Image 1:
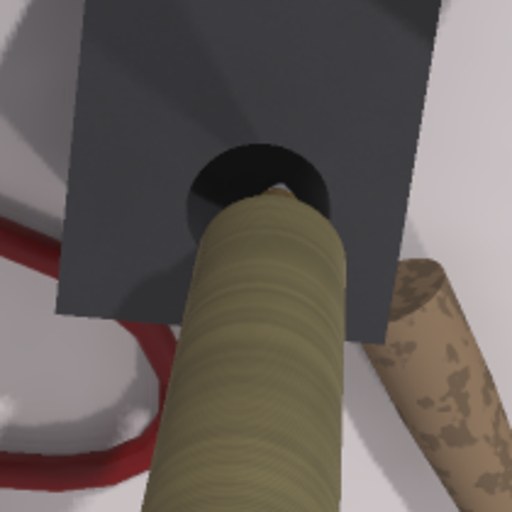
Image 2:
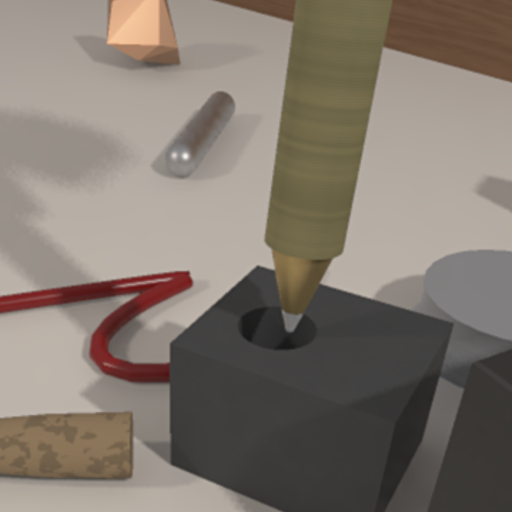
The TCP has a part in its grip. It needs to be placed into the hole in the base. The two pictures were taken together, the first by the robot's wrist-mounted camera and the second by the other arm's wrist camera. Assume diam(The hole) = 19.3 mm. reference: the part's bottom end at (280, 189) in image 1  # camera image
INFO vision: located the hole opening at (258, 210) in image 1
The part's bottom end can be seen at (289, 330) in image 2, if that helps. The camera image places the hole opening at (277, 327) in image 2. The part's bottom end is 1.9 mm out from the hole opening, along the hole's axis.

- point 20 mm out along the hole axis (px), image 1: (266, 283)
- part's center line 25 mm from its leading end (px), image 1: (269, 278)
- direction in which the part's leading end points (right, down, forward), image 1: [0.10, -0.29, 0.95]
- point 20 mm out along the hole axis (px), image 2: (284, 252)
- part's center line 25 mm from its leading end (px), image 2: (306, 227)
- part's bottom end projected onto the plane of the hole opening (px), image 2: (288, 337)
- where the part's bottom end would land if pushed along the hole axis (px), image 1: (279, 183)

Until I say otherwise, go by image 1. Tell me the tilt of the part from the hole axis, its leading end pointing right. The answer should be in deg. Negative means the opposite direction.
6

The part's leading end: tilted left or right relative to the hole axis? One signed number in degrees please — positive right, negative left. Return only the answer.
6

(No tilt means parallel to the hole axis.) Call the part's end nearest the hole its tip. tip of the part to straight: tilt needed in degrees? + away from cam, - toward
-2°

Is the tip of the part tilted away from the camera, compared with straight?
Yes

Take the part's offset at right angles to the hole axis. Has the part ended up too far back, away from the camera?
No

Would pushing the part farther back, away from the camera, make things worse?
No

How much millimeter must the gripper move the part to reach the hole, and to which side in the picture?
3 mm to the left

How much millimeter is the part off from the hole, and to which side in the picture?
3 mm to the right

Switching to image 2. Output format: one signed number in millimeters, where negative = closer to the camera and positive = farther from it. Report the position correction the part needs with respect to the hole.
4

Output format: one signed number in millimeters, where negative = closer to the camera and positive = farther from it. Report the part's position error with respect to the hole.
-4
